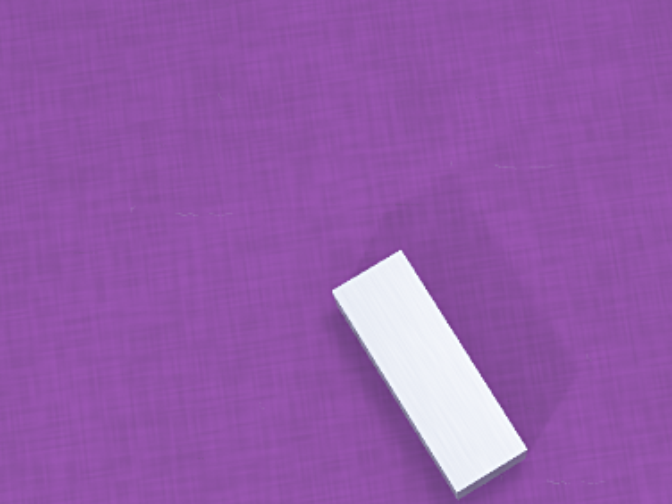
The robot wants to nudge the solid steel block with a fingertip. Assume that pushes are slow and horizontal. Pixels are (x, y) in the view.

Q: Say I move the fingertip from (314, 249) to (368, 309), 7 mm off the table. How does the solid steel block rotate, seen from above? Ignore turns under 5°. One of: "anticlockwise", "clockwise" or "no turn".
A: no turn
